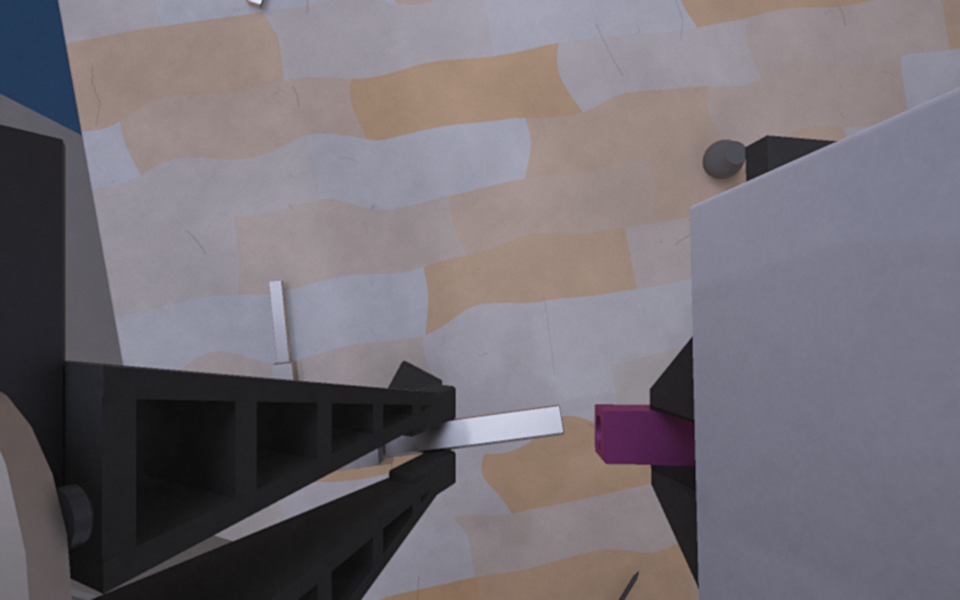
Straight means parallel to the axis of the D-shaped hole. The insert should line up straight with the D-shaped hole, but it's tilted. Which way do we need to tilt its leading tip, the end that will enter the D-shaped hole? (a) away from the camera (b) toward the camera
a

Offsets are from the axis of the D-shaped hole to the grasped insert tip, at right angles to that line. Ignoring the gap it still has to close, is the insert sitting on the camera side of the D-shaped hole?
Yes

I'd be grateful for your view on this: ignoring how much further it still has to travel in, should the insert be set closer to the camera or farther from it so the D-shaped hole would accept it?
farther

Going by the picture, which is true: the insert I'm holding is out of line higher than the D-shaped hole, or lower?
higher

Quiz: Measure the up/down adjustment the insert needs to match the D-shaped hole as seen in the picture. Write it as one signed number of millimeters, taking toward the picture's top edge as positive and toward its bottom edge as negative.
-3 mm

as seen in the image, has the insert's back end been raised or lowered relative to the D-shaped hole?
it's been lowered.
